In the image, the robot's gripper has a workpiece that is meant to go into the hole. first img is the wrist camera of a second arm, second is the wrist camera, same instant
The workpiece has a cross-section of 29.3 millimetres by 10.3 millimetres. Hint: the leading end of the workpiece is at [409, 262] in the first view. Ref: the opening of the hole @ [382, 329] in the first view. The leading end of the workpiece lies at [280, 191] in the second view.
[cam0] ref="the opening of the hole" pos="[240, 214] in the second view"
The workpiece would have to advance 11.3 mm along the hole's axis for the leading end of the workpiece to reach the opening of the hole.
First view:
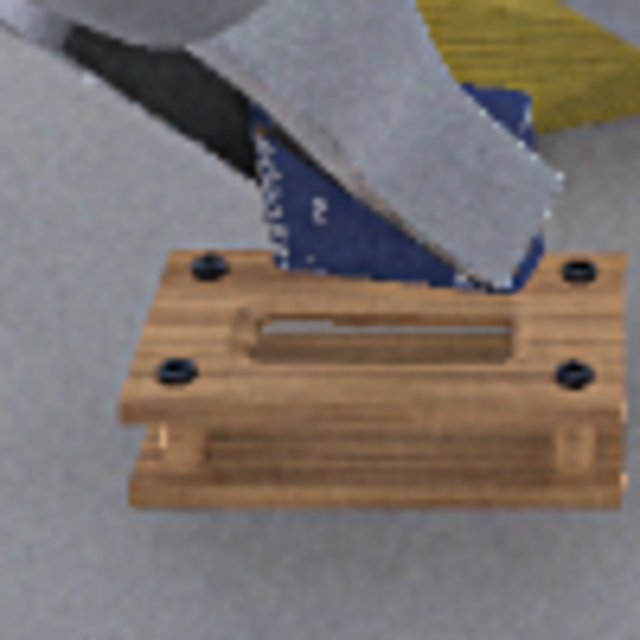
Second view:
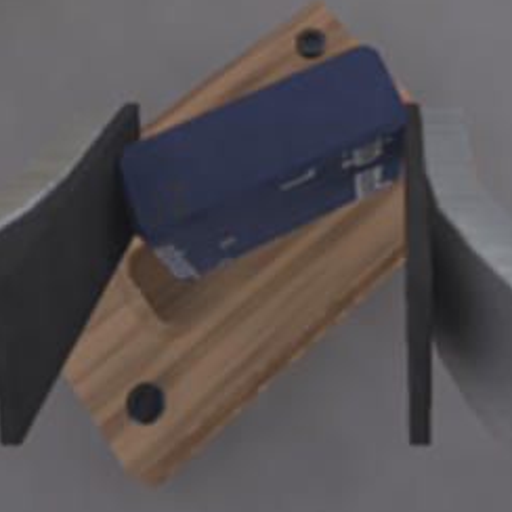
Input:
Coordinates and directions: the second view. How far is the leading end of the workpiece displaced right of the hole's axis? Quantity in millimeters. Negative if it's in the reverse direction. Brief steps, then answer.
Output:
Bottom at [280, 191], hole at [240, 214]
Gap along the axis ≈ 11.3 mm
Pushed straight in, it lands at [285, 219]
Its miss has a component of 42.2 px right
Scale that way ≈ 7.87 px/mm
Offset = 42.2 / 7.87 = 5.4 mm
So: 5.4
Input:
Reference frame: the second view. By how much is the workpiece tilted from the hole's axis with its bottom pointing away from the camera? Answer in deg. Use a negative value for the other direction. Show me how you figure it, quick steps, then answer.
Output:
Bottom at [280, 191]
20 mm back along its center line: [263, 138]
If it were straight, that would be at [268, 127]
The difference has a component of 8.5 px towards the camera
At about 9.22 px/mm, that's 8.5 / 9.22 = 0.9 mm
Its top leans asin(0.9 / 20) = 3° that way, so its bottom points away from the camera
So: 3
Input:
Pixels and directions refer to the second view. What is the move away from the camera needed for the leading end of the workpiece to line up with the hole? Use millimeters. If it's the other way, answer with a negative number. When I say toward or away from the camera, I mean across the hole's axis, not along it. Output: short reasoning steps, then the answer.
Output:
The second view: bottom at [280, 191], hole at [240, 214]
The first view: bottom at [409, 262], hole at [382, 329]
Let g be the gap along the axis, d the offset away from the second view's camera, and s the offset to the right in the second view
s ≈ 5.4 mm
In the second view it looks 0.9 mm out along the axis: 0.31 g + 0.95 d - 0.06 s = 0.9
In the first view it looks 7.2 mm out along the axis: 0.86 g + 0.44 d - 0.26 s = 7.2
Solving: g = 11.2 mm, d = -2.4 mm
So: 2.4
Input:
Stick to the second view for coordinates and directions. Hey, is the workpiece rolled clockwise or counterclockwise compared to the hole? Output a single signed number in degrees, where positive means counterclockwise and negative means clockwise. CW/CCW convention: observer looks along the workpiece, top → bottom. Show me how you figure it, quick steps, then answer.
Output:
Across its bottom, its midline runs from [169, 242] to [384, 142]
Matched to the hole, that would run from [185, 271] to [367, 117]
So it's rolled about 16° clockwise
So: -16
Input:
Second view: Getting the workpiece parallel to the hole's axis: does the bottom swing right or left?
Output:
left
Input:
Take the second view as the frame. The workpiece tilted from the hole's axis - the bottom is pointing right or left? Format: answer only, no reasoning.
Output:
right
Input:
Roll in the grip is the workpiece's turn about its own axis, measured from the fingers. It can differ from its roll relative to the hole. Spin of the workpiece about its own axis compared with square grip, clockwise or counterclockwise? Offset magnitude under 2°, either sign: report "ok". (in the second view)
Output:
counterclockwise
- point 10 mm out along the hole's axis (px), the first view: [377, 253]
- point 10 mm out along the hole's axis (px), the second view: [232, 188]
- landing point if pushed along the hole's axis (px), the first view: [413, 349]
